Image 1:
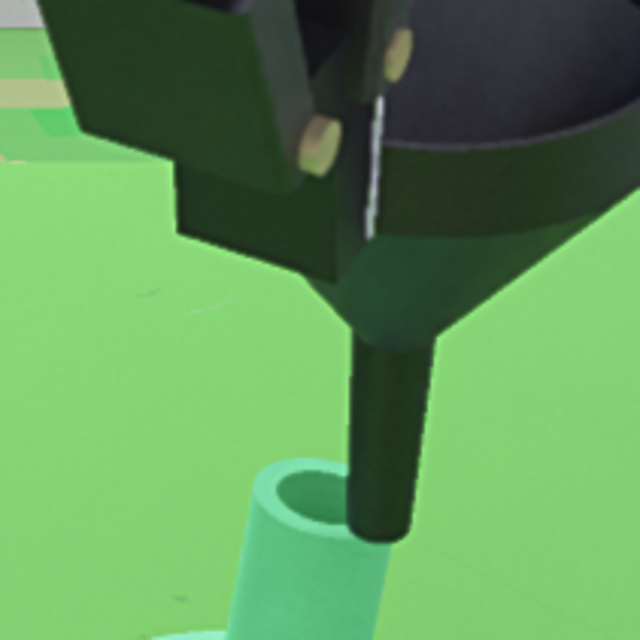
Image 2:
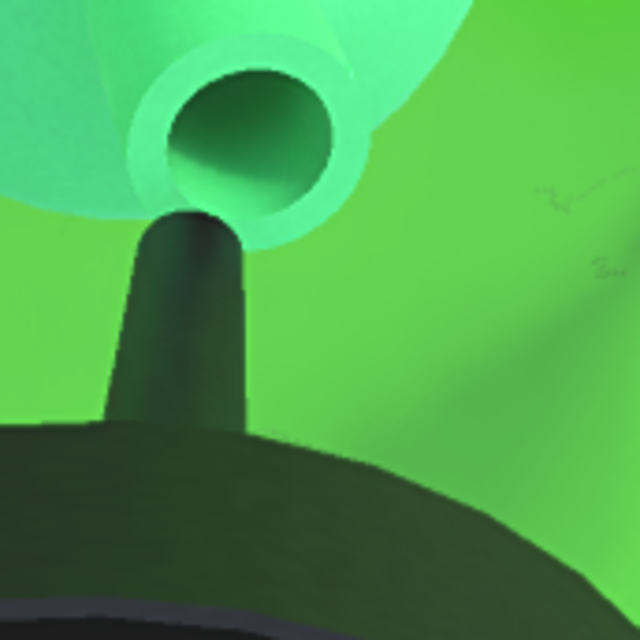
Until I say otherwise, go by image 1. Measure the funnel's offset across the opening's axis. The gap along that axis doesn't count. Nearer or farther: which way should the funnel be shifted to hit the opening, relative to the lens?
Farther

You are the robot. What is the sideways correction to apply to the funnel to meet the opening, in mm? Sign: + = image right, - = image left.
-5.9 mm

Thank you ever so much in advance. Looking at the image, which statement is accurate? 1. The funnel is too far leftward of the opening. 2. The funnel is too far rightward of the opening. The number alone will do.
2

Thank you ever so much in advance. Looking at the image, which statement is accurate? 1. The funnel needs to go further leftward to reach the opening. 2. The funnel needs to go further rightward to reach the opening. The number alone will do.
1

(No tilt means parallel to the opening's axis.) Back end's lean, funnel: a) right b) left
b

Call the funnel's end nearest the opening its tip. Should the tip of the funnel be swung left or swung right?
It should be swung left.

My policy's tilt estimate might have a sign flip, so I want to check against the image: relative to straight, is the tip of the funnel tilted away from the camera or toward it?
The tip is tilted away from the camera.

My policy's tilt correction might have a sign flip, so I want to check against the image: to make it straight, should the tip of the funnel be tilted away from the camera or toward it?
The tip should be tilted toward the camera.
